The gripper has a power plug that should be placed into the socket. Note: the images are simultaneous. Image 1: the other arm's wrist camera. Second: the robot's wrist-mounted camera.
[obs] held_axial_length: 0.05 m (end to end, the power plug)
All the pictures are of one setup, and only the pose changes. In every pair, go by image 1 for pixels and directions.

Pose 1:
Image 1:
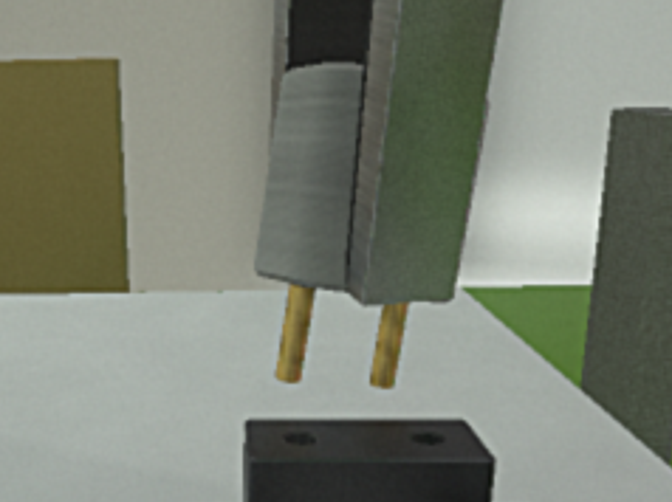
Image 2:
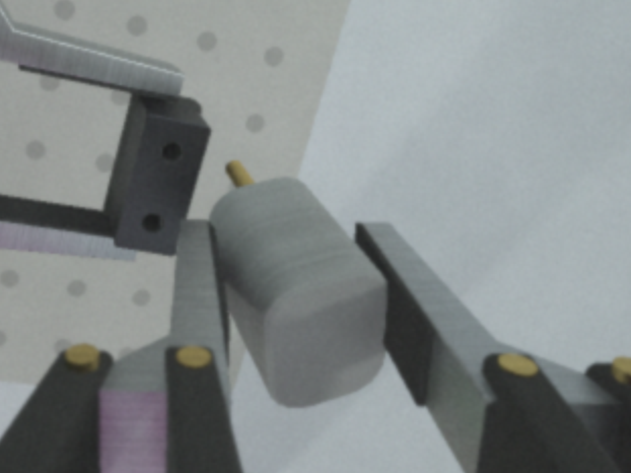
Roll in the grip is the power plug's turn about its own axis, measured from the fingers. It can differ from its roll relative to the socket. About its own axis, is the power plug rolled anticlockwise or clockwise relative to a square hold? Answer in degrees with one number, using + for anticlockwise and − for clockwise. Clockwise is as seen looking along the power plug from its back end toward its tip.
8.0
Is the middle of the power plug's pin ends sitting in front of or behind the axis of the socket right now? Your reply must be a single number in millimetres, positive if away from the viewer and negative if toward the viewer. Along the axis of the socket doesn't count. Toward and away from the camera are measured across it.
17.6
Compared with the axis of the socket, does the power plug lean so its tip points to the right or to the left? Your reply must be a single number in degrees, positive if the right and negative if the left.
-6.5
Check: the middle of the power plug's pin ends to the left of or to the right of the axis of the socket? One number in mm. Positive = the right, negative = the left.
-4.9
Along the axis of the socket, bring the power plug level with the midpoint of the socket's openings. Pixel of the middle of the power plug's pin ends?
(334, 397)

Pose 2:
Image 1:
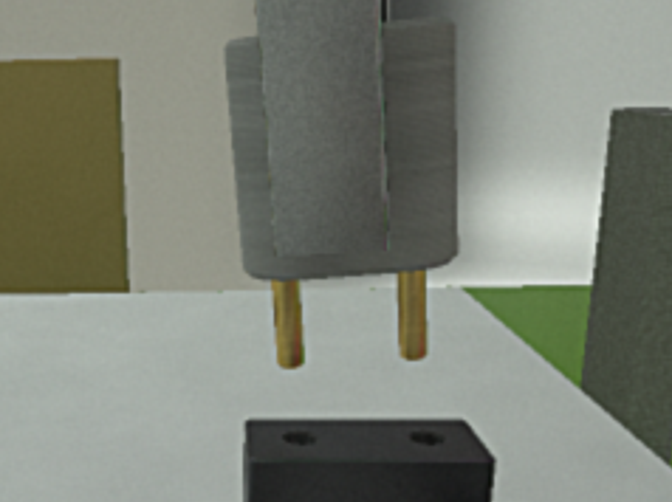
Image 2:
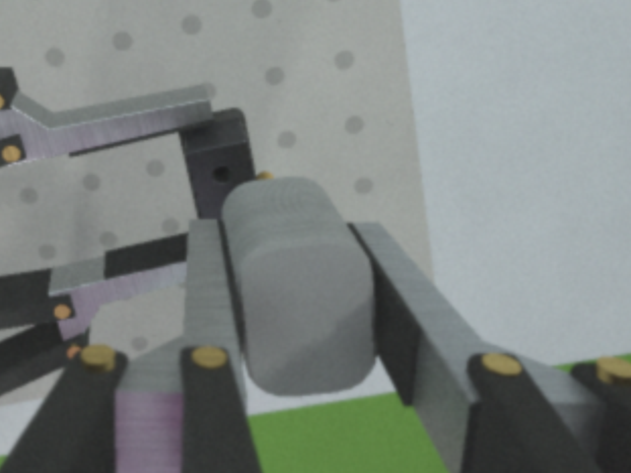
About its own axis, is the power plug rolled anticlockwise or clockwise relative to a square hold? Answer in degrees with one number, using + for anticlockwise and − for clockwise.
8.5
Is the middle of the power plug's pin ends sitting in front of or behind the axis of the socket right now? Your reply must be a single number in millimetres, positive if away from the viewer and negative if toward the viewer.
8.8
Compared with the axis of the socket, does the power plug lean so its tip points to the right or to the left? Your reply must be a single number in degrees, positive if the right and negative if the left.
5.5
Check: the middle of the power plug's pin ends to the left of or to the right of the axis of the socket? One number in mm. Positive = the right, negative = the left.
-2.4
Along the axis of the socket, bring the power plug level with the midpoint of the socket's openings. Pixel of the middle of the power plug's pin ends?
(349, 416)

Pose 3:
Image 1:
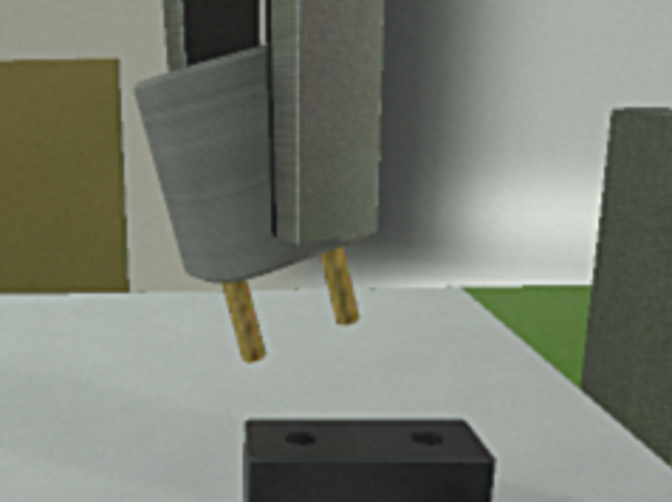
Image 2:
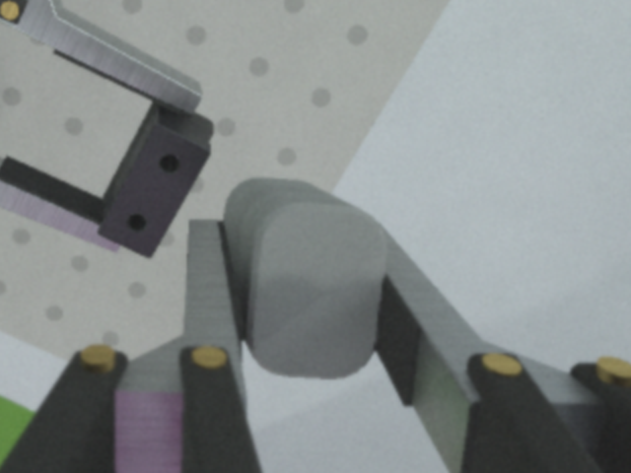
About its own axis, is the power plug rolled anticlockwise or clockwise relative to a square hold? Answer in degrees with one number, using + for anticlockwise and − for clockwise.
-4.4
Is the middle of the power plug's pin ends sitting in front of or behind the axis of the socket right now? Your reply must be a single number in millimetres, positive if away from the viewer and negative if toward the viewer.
25.0
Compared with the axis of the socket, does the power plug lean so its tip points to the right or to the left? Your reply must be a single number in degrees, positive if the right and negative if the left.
15.1
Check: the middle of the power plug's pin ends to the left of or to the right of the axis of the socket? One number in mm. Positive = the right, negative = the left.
-10.6
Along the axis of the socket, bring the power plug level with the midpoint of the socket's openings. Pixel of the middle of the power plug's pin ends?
(301, 381)

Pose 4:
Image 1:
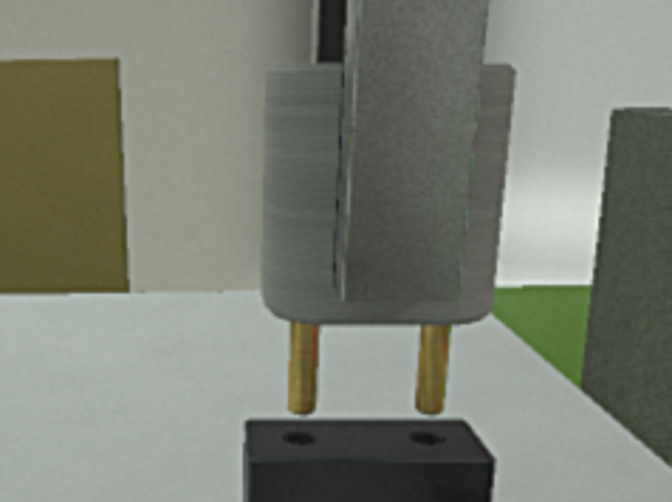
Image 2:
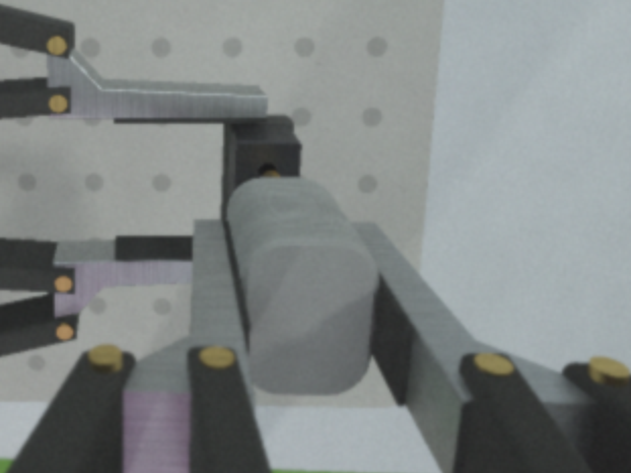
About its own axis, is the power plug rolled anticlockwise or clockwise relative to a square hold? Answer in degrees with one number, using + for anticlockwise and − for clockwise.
0.0
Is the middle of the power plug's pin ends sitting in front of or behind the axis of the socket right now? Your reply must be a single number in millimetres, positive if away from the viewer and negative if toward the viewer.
0.0
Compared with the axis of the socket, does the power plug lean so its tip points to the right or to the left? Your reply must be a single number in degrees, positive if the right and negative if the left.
0.0
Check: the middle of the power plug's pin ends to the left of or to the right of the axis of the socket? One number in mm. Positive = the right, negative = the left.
0.0
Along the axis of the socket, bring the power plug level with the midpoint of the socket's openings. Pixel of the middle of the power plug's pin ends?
(363, 437)

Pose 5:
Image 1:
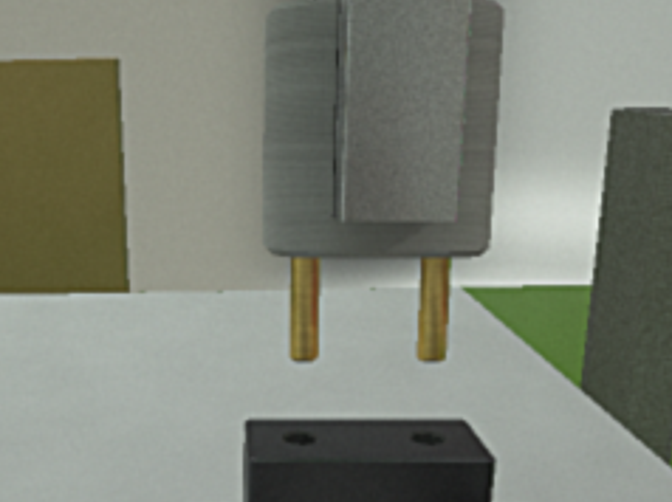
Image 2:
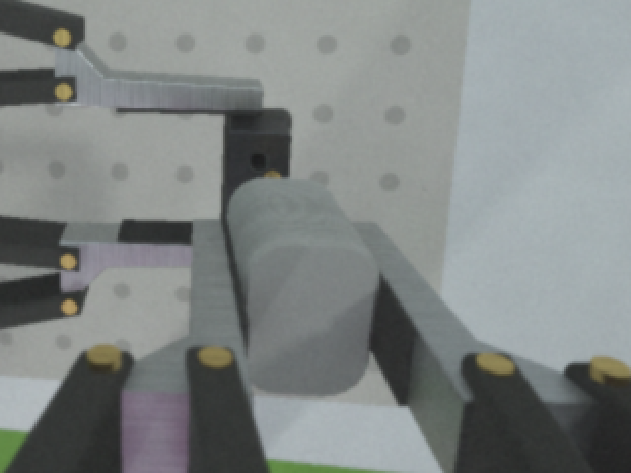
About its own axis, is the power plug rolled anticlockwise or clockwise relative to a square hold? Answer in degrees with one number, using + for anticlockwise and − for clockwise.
-1.8
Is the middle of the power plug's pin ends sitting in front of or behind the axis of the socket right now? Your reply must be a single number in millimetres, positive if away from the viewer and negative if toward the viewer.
2.5
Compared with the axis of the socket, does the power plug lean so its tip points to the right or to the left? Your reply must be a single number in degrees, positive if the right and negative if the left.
1.3
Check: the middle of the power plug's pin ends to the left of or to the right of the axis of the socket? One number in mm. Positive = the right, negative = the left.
-0.2
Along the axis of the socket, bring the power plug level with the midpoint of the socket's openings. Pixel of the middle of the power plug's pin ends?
(363, 431)
